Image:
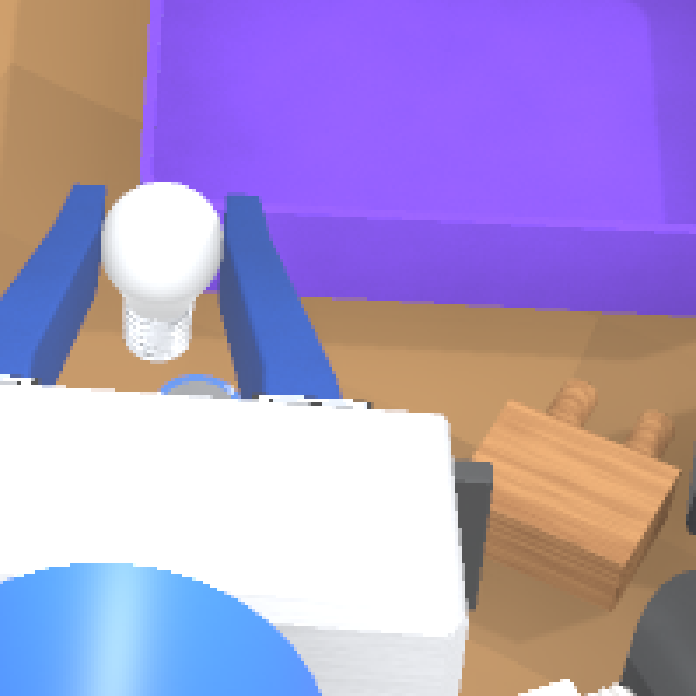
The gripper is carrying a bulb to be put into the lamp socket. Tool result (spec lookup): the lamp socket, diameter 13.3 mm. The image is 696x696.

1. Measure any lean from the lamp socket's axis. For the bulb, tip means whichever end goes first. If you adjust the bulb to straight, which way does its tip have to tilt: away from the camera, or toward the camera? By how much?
Toward the camera, 3 degrees
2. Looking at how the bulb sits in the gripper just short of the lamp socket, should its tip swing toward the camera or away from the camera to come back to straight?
Its tip should swing 3° toward the camera.
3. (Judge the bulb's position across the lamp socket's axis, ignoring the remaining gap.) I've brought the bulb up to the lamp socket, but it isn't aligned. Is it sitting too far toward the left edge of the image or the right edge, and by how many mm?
The left edge, 8.2 mm
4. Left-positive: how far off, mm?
8.2 mm
